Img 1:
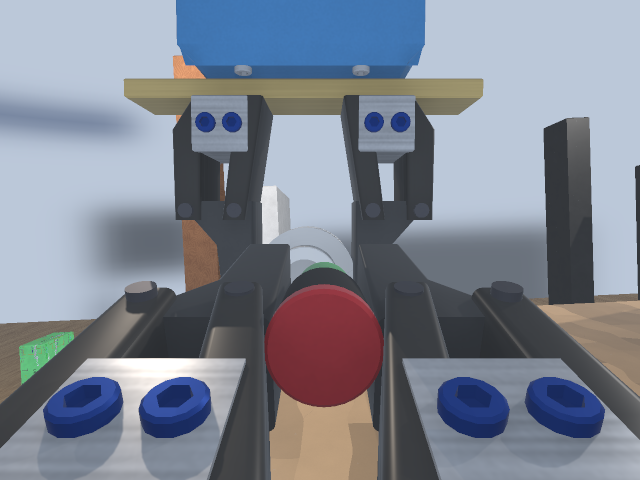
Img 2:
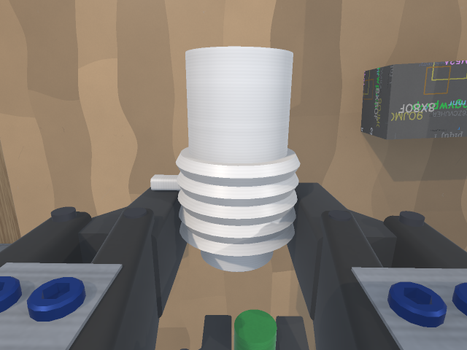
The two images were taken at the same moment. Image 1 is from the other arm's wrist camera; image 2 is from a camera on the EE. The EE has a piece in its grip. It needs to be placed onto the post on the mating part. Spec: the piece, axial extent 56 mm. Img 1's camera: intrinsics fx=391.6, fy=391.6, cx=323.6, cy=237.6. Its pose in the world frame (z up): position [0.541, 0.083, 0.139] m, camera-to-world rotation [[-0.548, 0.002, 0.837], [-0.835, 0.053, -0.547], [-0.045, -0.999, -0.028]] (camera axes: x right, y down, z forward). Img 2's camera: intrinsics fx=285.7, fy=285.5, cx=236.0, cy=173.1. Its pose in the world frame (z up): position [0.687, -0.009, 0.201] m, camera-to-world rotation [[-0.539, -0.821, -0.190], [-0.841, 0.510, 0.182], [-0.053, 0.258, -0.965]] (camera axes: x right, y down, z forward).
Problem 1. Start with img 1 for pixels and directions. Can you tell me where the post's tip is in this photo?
[324, 288]
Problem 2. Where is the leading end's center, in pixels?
[304, 281]
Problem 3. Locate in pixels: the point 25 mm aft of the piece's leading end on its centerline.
[307, 270]
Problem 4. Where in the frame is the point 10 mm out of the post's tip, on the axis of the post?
[324, 282]
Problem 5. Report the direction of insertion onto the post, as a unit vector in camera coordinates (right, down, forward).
[0.00, 0.06, -1.00]
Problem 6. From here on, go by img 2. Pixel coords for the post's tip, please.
[255, 325]
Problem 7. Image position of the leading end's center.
[236, 250]
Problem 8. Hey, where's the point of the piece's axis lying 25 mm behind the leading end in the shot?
[237, 172]
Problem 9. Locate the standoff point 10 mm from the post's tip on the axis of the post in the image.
[256, 299]
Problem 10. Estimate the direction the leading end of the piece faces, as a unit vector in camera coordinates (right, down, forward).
[-0.01, 0.96, 0.28]
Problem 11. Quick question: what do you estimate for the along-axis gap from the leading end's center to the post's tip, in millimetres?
26.0
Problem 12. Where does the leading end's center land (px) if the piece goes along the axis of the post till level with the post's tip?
[236, 319]
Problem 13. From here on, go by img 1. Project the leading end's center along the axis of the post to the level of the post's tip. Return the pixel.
[299, 297]
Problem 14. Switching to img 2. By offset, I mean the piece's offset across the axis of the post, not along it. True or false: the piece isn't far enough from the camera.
False
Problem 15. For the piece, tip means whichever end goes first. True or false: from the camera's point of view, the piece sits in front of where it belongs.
False
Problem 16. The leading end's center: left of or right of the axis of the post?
Left
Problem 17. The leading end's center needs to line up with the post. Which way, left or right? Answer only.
Right
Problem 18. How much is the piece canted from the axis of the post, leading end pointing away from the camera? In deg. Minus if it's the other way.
-0.2
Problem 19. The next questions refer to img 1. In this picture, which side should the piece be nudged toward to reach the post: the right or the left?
It should be nudged toward the right.
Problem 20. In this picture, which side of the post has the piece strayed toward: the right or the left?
It has strayed toward the left.
